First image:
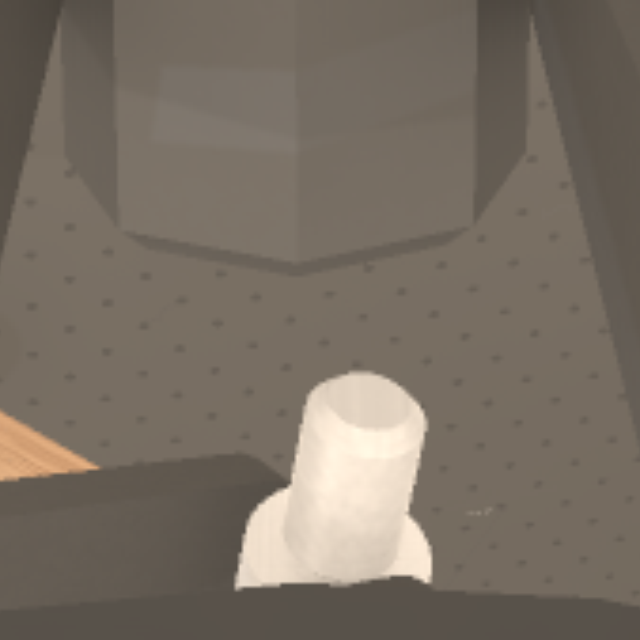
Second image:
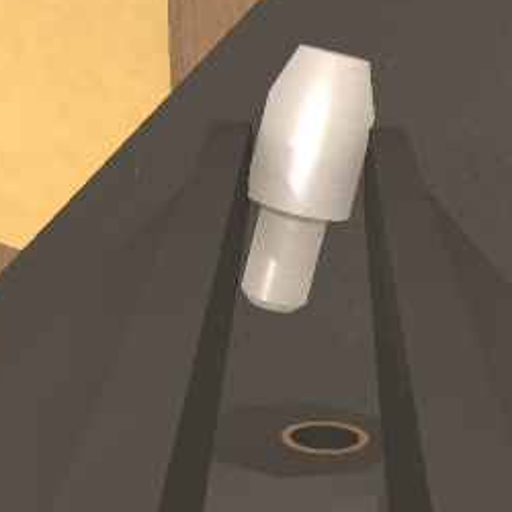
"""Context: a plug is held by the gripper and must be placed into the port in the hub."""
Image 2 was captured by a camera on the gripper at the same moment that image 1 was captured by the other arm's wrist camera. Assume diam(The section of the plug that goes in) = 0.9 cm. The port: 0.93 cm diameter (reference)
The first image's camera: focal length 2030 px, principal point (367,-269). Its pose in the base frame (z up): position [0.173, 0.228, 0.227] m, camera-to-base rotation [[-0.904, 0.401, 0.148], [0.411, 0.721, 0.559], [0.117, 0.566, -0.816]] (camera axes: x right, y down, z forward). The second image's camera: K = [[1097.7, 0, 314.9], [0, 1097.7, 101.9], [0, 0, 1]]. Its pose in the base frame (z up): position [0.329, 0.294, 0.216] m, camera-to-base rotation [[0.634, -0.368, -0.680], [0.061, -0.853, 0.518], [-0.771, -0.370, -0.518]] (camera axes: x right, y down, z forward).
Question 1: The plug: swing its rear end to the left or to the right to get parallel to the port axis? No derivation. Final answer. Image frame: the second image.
Left
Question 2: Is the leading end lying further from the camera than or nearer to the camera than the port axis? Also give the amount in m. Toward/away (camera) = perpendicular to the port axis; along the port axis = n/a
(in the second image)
Further, 0.0034 m
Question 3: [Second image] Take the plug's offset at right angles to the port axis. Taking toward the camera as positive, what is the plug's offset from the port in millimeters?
-3.4 mm
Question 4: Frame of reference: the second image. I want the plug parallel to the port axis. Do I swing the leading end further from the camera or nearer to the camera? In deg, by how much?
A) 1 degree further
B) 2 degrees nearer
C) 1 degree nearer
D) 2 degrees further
B
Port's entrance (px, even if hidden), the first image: (267,164)
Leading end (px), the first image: (368,401)
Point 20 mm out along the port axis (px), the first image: (269,410)
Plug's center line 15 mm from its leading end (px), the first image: (336,560)
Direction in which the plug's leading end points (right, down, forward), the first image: [0.16, -0.92, -0.35]
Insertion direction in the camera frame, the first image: [0.00, -0.98, -0.22]
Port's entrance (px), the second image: (325,437)
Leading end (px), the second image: (271,303)
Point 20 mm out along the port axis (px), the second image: (330,288)
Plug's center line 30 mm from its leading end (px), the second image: (325,88)
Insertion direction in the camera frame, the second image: [-0.03, 1.00, 0.06]
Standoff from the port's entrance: 0.0169 m
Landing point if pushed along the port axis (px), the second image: (267,426)
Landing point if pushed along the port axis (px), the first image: (369,188)
